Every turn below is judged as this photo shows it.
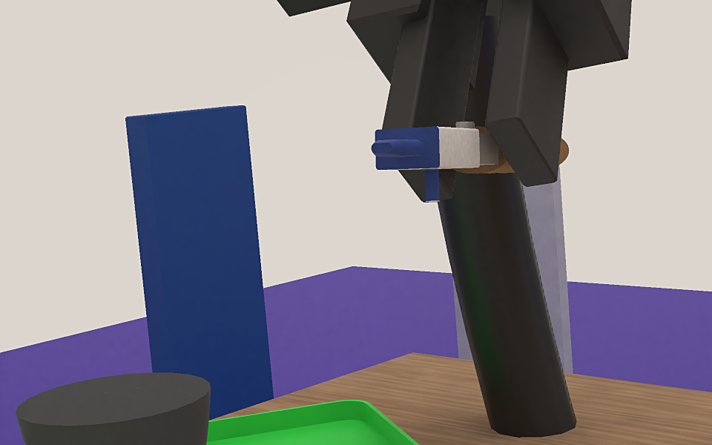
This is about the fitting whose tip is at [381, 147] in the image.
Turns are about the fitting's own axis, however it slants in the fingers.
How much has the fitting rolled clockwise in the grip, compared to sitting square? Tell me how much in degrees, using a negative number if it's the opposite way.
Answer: 7
